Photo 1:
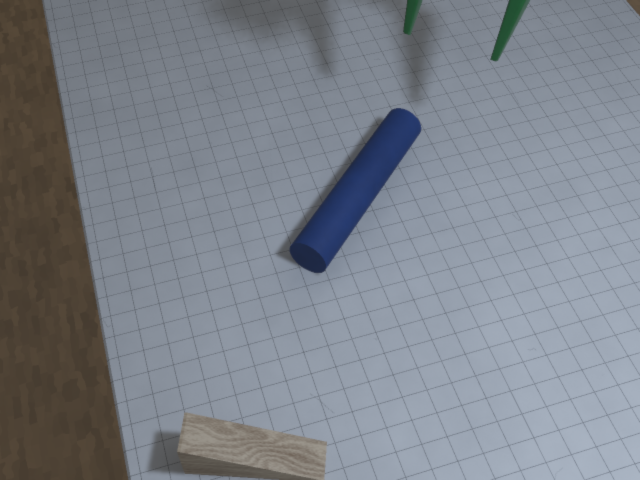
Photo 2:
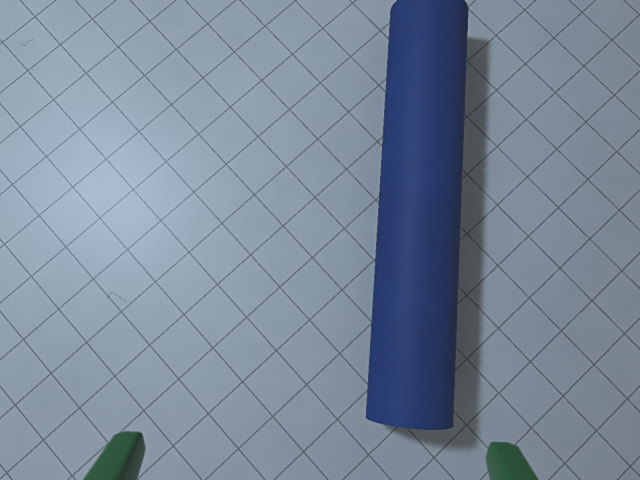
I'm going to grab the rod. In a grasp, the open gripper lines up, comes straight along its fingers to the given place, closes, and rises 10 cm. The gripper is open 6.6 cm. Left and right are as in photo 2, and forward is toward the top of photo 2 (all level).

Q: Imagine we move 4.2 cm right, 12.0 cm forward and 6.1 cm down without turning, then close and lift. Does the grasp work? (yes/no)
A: no
